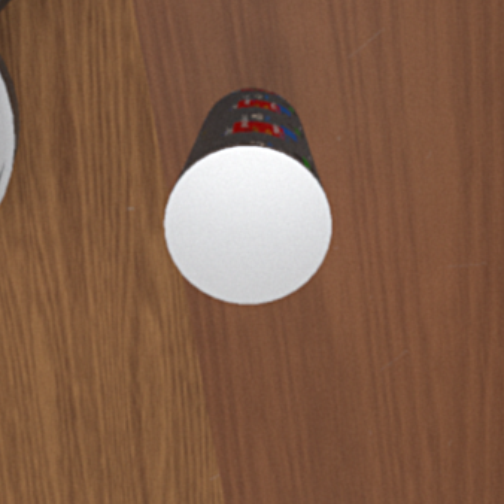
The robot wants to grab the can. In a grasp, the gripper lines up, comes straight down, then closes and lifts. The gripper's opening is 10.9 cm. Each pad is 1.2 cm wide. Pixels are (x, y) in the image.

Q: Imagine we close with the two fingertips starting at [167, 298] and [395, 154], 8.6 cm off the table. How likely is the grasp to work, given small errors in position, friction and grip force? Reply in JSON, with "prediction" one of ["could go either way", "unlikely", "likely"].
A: {"prediction": "could go either way"}
